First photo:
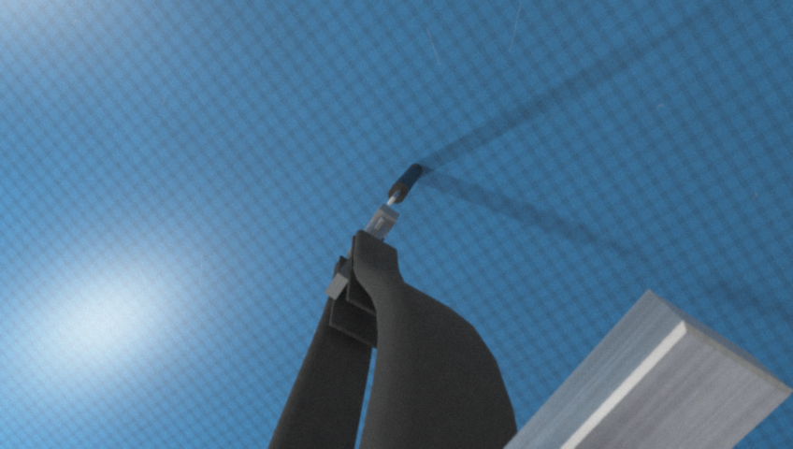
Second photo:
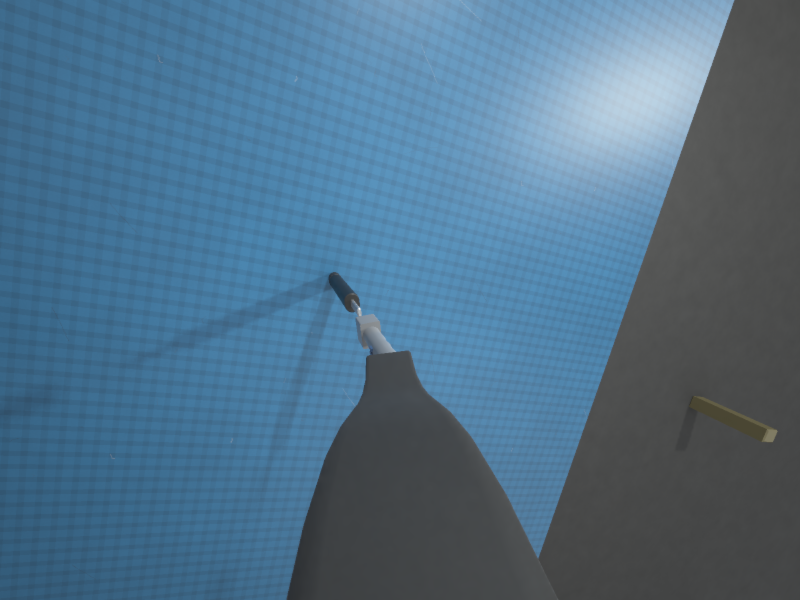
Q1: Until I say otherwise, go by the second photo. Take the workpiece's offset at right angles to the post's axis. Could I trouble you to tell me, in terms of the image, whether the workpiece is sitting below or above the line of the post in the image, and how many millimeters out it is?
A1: Above, 1.0 mm
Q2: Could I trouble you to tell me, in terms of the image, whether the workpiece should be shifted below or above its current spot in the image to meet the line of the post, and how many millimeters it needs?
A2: Below, 1.0 mm
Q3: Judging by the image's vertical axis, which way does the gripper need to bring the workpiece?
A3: Down
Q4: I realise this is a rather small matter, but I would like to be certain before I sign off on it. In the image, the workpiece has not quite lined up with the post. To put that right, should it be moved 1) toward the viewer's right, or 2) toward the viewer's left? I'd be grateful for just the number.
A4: 1
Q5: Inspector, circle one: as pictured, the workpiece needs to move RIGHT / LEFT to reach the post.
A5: Right
